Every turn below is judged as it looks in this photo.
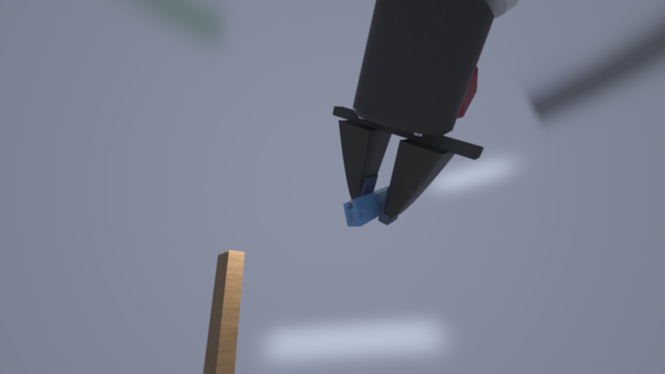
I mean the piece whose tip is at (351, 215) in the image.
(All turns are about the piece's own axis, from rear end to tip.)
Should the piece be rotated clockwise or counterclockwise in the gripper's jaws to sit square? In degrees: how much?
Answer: clockwise, 28 degrees
